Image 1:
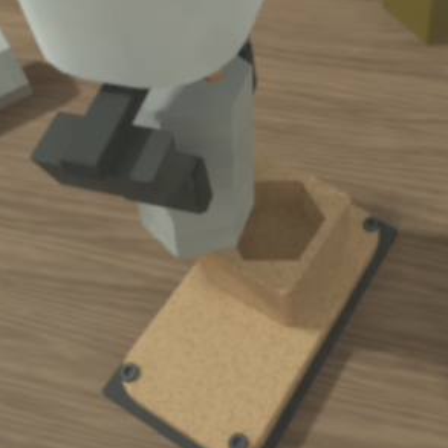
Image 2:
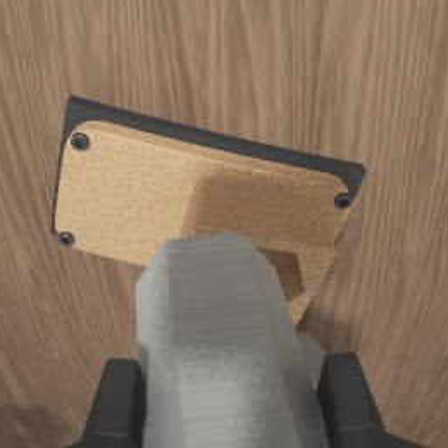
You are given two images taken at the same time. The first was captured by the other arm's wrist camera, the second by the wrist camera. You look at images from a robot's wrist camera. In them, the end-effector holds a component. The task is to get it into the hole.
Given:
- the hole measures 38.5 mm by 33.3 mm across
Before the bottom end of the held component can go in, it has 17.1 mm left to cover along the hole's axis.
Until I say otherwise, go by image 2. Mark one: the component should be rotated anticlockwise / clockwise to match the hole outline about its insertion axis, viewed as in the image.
clockwise
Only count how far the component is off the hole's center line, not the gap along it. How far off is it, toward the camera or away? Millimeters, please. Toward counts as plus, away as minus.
+21.5 mm
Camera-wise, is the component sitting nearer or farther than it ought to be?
nearer
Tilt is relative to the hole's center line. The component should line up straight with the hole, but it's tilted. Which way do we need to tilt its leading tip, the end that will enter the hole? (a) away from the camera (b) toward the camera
a
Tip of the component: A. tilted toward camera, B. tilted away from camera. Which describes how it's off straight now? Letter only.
A
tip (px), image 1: (198,212)
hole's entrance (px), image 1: (273,218)
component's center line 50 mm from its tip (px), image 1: (189,105)
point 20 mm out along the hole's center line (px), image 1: (269,188)
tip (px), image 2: (206,277)
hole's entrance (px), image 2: (250,283)
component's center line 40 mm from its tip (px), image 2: (229,406)
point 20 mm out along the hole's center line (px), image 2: (253,331)
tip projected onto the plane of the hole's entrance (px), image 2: (207,237)
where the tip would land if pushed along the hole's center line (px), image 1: (206,238)
